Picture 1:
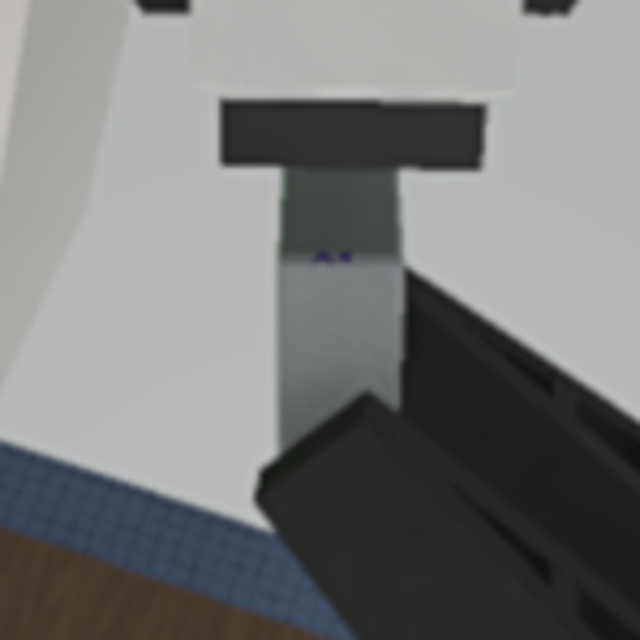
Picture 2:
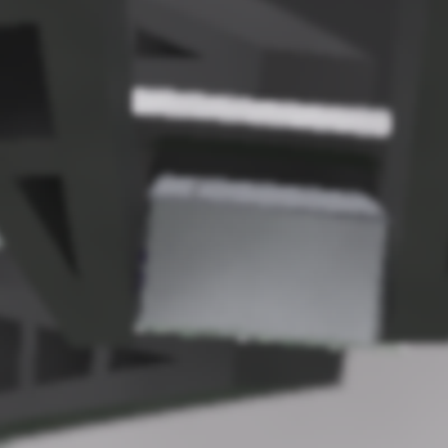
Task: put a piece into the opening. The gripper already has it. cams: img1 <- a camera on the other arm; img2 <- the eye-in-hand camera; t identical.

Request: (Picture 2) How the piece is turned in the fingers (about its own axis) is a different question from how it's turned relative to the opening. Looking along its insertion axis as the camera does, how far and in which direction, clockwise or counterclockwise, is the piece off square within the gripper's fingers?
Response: It's 6° clockwise off square in the fingers.
